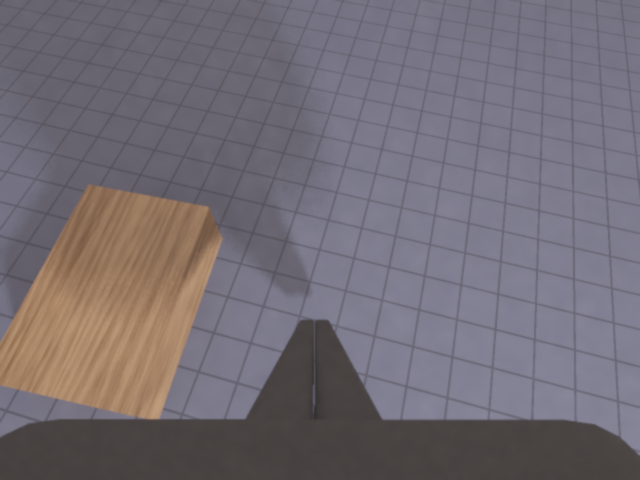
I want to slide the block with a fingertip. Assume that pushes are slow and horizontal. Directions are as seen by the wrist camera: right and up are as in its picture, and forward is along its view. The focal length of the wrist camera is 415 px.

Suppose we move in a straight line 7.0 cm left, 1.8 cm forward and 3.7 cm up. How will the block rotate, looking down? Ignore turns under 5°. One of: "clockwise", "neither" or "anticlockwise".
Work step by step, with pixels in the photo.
The push goes from [314, 325] to [155, 232].
In the photo, it goes mostly left.
The center of mass is at [121, 297]. Projected to the push's height, it's at [125, 300].
The push's line passes above the center of mass.
Pushing left, above the center of mass, turns it counterclockwise.
Answer: anticlockwise
